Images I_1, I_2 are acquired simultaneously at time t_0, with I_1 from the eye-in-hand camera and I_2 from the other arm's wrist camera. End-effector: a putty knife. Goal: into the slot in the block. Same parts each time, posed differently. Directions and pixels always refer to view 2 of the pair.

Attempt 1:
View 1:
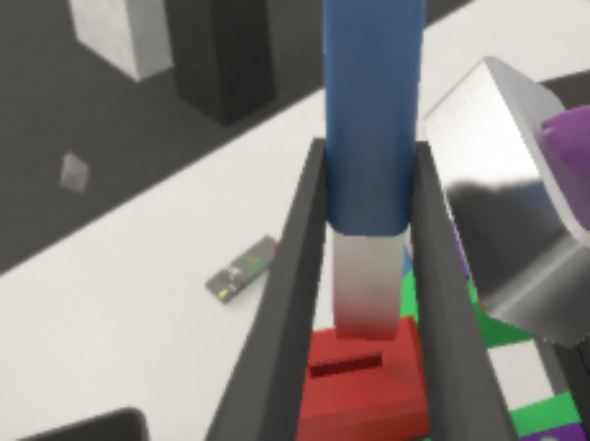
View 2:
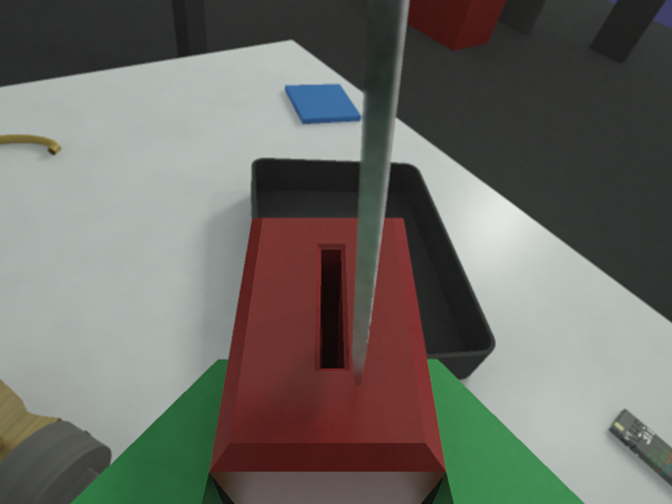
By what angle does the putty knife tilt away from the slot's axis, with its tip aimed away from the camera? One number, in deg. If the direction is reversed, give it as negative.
2

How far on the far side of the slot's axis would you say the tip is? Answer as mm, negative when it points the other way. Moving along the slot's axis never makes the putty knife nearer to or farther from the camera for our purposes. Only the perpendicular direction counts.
-4

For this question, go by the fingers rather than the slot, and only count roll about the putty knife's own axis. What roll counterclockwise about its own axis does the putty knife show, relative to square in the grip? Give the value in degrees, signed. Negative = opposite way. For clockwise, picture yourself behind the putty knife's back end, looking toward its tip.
0

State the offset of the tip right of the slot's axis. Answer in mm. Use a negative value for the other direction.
4

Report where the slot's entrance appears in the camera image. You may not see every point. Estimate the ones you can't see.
(331,299)

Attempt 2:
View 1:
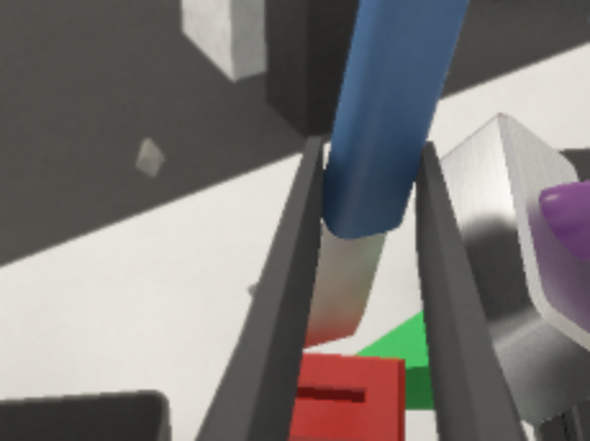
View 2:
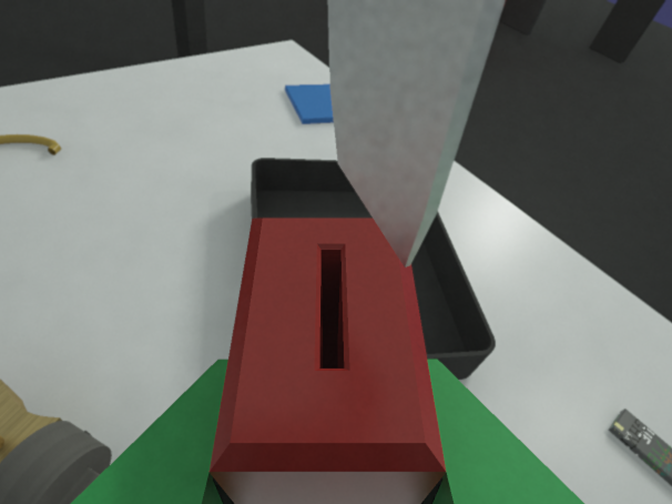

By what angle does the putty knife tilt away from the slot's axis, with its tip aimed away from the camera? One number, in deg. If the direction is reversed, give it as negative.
10

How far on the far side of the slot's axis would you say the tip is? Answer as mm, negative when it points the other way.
1

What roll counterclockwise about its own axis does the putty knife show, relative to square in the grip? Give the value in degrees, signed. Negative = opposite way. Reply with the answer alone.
22

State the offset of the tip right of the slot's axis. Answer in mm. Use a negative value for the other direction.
3

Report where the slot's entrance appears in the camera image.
(331,299)

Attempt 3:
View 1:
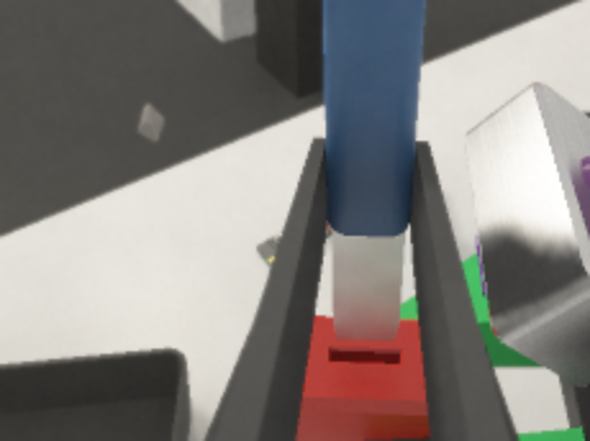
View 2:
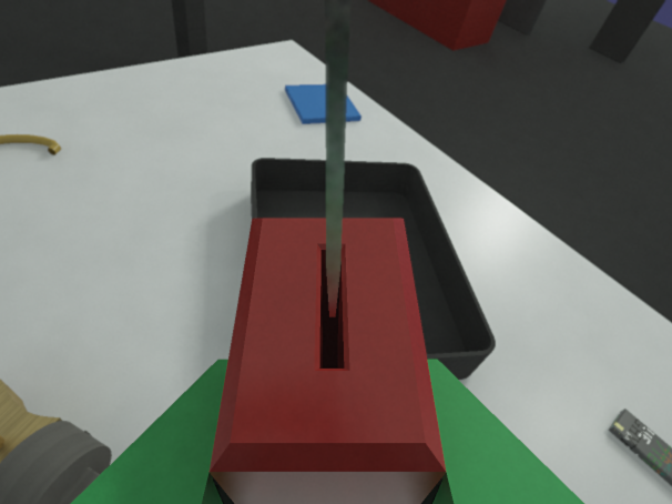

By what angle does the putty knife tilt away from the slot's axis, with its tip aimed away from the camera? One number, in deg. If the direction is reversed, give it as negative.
0

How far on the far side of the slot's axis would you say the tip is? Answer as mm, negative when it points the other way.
0

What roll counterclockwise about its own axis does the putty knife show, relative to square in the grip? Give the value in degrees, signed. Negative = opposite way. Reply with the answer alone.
0

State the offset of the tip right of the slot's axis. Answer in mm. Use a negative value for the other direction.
0

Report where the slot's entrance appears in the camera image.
(331,299)

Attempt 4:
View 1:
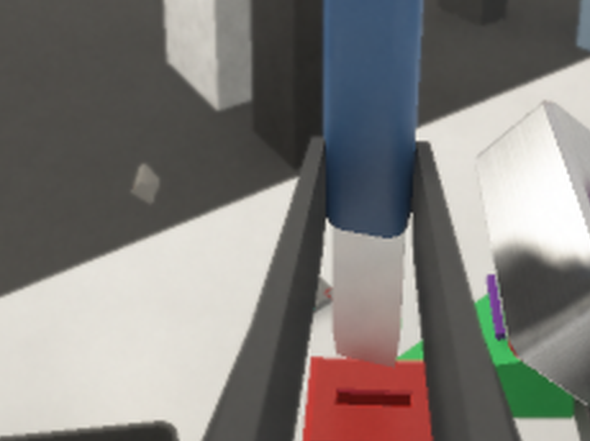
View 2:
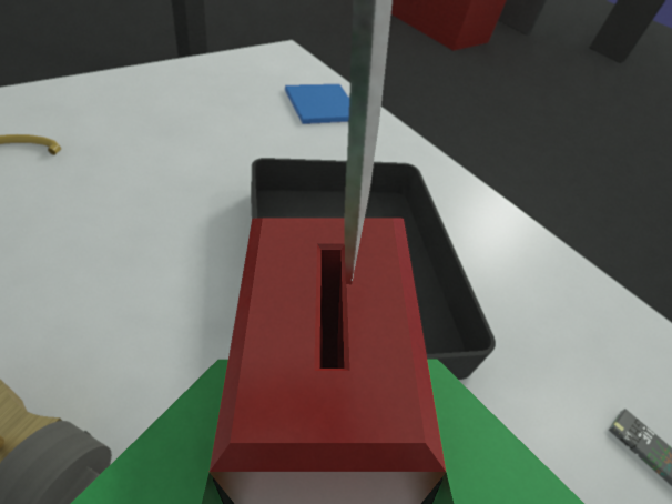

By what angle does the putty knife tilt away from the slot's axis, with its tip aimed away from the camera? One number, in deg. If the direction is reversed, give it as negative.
0

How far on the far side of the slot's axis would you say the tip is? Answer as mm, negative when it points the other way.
2

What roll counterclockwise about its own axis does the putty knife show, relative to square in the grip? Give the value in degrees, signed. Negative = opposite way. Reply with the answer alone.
-11

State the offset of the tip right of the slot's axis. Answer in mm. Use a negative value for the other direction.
3

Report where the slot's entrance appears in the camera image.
(331,299)
